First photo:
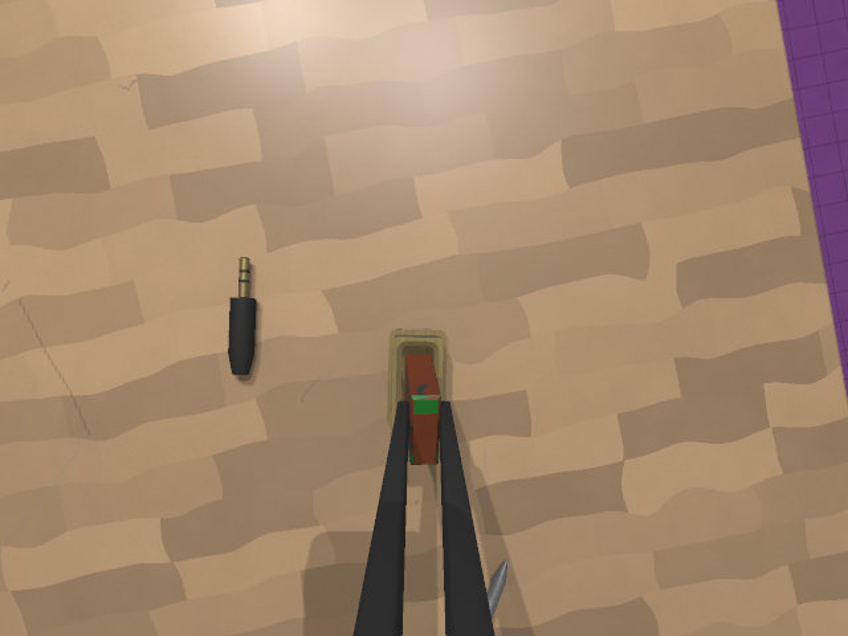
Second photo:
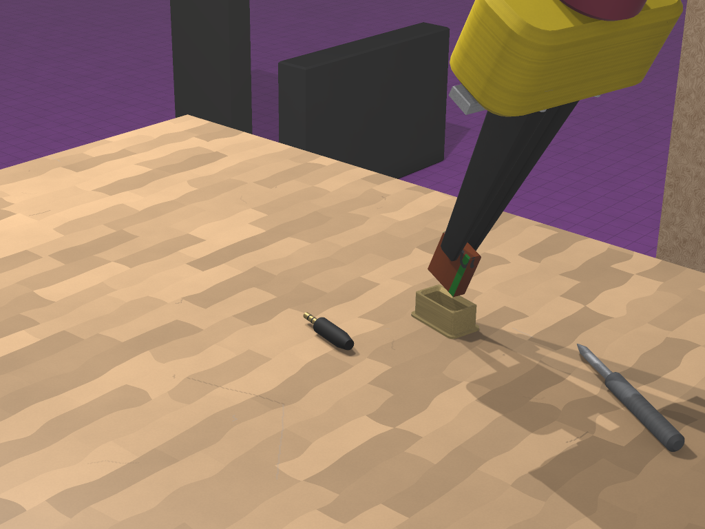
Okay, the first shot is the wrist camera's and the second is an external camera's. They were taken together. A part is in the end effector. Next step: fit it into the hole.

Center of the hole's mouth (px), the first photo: [417, 384]
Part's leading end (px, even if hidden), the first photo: [417, 385]
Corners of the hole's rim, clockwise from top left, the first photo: [402, 346], [434, 346], [432, 421], [400, 421]
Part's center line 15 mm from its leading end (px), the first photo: [421, 410]
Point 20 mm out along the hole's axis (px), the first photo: [418, 394]
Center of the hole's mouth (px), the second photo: [445, 298]
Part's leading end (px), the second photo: [445, 282]
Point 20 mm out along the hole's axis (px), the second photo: [447, 263]
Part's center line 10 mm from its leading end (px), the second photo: [451, 268]
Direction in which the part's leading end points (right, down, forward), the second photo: [-0.29, 0.75, 0.60]
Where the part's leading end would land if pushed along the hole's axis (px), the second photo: [444, 297]
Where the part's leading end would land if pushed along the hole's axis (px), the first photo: [417, 381]

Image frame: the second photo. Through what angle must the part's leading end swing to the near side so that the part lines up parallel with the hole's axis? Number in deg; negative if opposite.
13.1

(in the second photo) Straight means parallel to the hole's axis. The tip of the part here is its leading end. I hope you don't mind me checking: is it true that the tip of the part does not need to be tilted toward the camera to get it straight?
No

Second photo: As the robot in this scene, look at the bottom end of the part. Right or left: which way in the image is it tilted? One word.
left

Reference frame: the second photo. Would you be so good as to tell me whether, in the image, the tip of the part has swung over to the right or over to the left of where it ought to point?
It has swung 16.9° over to the left.

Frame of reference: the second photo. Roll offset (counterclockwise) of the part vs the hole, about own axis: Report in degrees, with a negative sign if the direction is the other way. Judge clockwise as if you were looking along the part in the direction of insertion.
1.5

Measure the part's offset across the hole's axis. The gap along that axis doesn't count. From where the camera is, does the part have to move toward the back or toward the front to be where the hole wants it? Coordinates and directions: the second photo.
front

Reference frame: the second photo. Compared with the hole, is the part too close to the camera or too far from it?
Too far

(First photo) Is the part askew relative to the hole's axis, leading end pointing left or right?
Left
